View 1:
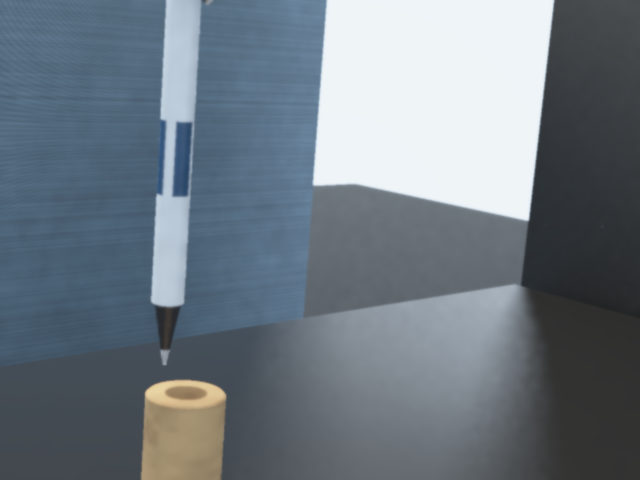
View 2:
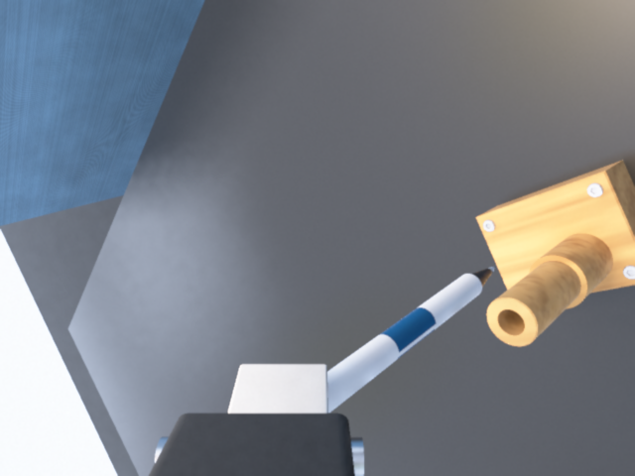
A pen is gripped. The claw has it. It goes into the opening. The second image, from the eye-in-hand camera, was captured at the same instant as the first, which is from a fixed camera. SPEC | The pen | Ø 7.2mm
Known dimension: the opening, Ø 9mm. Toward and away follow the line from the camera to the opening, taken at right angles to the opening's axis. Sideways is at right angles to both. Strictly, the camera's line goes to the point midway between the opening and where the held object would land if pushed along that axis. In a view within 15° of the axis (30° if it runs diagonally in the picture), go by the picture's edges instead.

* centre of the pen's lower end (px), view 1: (164, 364)
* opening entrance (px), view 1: (186, 392)
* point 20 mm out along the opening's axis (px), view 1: (191, 300)
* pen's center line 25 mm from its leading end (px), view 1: (170, 257)
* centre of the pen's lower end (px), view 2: (494, 267)
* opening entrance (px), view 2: (510, 322)
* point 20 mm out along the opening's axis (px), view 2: (479, 349)
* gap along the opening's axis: 0.2 mm
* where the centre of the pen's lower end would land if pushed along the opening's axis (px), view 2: (494, 267)
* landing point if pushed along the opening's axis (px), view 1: (164, 365)

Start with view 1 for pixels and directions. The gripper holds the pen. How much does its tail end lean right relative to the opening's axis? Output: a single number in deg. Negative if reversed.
0

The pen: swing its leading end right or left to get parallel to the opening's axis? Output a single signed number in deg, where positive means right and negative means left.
0

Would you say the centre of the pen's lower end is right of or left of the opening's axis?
left

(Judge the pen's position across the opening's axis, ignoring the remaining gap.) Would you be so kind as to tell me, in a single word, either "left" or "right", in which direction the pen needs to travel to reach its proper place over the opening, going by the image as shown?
right

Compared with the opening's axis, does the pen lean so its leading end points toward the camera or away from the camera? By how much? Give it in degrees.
away, 2°

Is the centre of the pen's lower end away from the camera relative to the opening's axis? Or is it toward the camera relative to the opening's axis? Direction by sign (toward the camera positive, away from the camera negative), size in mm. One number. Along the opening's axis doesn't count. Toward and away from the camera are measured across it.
-18.1

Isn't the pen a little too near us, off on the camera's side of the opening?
No
